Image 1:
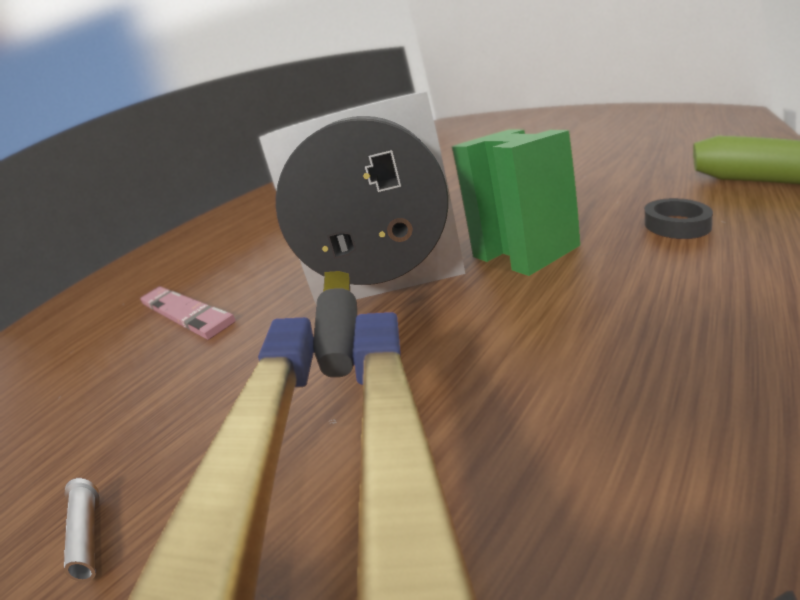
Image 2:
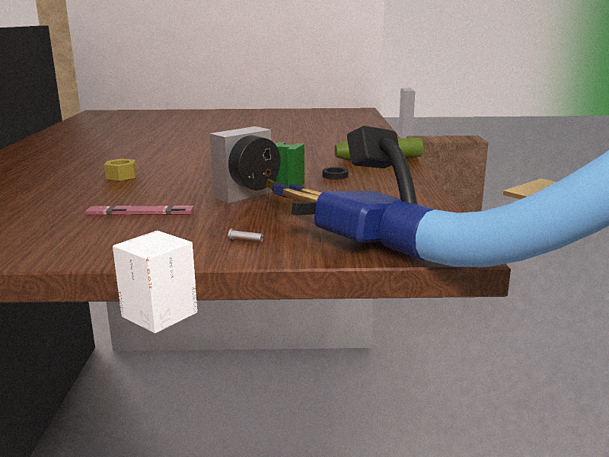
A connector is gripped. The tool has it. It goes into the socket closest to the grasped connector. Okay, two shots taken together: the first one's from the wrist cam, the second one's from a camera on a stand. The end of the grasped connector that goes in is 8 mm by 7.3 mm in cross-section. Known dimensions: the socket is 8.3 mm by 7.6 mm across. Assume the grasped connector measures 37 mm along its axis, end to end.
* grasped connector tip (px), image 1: x=338, y=281
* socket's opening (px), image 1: x=342, y=244
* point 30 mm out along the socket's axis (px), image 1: x=334, y=277
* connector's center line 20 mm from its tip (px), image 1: x=336, y=322
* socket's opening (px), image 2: x=253, y=175
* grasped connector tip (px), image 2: x=268, y=182
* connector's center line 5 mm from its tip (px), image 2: x=271, y=184
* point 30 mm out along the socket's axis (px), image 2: x=269, y=180
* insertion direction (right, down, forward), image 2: [-0.67, -0.25, 0.70]
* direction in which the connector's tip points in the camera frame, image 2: [-0.67, -0.40, 0.63]
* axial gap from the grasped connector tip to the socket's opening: 27.6 mm
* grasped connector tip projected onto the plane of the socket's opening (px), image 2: x=253, y=177
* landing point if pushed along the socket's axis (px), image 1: x=344, y=250

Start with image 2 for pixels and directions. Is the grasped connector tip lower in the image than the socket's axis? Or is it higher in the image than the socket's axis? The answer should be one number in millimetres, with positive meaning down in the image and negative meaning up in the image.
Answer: 2.3

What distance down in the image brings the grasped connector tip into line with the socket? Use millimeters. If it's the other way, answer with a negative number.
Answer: -2.3

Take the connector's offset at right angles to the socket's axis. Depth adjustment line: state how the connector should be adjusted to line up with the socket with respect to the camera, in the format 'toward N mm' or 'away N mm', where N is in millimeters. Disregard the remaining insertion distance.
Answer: toward 1.0 mm

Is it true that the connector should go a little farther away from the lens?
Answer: No

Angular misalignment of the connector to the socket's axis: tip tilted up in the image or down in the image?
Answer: up

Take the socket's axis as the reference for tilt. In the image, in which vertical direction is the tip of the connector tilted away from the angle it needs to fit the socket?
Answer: Up

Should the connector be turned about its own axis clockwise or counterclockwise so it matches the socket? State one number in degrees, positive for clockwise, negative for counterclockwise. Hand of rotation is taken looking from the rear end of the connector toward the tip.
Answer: -11

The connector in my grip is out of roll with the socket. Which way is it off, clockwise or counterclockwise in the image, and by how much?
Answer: Clockwise, by 11°.
